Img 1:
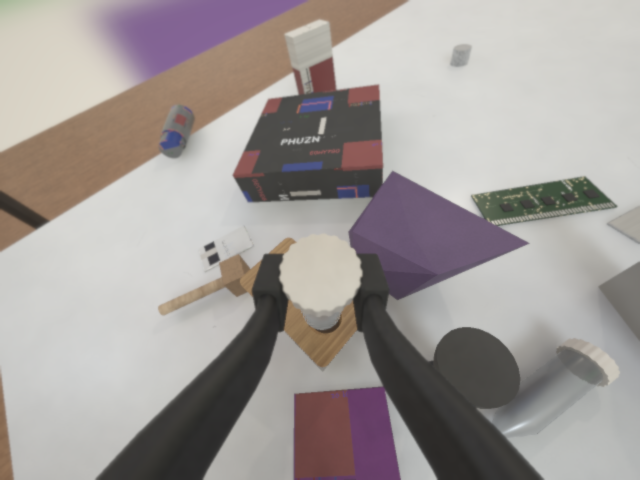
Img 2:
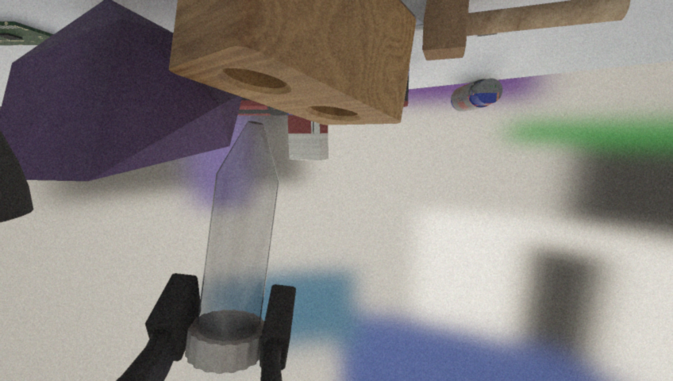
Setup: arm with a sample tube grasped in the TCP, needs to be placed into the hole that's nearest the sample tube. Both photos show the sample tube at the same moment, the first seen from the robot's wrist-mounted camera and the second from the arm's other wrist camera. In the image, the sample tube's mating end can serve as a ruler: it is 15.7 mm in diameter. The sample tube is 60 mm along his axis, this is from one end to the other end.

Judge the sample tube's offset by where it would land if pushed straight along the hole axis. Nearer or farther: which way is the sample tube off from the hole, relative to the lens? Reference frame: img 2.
Nearer

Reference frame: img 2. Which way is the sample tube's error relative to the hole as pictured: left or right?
Right
